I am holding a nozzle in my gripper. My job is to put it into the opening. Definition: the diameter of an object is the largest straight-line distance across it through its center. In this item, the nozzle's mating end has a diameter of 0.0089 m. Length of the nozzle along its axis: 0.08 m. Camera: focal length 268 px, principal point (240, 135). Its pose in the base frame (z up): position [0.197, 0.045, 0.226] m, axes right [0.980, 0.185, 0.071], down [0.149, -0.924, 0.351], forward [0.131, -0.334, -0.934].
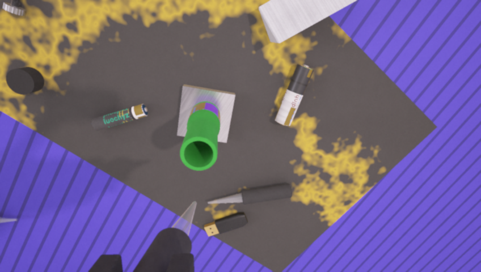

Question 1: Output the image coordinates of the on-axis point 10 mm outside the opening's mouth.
(197, 162)
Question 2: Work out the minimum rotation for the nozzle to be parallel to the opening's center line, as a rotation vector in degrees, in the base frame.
[8, 9, 0]
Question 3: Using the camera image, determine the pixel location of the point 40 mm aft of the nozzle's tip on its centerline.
(167, 255)
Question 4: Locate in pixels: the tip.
(194, 202)
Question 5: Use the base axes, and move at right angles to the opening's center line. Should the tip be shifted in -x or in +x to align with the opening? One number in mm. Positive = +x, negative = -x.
-2
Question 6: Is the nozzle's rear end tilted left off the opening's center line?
Yes
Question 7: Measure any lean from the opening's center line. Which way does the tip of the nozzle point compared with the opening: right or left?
Right
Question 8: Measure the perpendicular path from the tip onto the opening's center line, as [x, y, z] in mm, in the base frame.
[-1.9, 12.7, 0.0]
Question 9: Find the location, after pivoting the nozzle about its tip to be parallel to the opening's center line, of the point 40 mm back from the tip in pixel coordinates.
(184, 270)
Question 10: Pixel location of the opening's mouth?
(198, 154)
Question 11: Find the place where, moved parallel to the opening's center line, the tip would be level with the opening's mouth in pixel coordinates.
(199, 174)
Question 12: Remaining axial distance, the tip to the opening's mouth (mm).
28 mm
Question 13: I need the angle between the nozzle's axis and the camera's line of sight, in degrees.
29°
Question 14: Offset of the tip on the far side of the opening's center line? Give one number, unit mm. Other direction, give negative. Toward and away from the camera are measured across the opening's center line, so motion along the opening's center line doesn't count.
+13
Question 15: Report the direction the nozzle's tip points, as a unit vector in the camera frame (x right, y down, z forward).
[0.06, -0.20, 0.98]
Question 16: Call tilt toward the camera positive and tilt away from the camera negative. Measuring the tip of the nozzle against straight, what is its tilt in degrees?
-8°
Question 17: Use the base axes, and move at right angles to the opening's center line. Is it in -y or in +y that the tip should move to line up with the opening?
+y
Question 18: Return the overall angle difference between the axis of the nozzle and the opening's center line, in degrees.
12°
